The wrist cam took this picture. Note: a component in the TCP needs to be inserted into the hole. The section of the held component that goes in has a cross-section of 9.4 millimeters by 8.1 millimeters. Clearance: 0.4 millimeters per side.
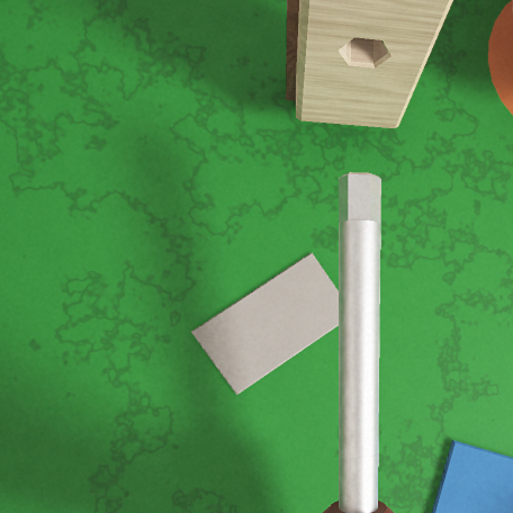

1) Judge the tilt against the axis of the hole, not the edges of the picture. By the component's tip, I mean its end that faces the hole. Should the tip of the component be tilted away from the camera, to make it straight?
Yes
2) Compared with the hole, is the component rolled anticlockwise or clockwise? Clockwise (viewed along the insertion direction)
anticlockwise
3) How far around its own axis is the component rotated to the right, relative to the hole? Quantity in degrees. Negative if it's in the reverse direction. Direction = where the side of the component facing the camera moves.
-10
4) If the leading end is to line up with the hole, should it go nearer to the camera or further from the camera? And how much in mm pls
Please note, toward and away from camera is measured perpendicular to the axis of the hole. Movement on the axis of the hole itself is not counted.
nearer, 1.4 mm
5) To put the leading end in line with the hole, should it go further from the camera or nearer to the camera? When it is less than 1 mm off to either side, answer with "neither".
nearer
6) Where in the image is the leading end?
[359, 176]
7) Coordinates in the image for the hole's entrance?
[365, 53]
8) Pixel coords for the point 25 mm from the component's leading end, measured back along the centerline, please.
[359, 292]
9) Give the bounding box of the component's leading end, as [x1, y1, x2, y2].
[342, 172, 377, 179]
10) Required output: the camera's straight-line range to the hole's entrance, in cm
14.4 cm
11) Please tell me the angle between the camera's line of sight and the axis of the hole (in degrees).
59 degrees
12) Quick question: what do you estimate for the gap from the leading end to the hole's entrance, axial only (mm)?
26.1 mm
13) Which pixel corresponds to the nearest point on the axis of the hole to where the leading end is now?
[365, 173]
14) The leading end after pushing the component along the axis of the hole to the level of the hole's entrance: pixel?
[359, 57]
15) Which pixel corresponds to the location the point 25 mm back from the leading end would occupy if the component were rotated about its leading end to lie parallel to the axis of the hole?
[359, 290]
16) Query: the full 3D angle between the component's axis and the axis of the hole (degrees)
9 degrees
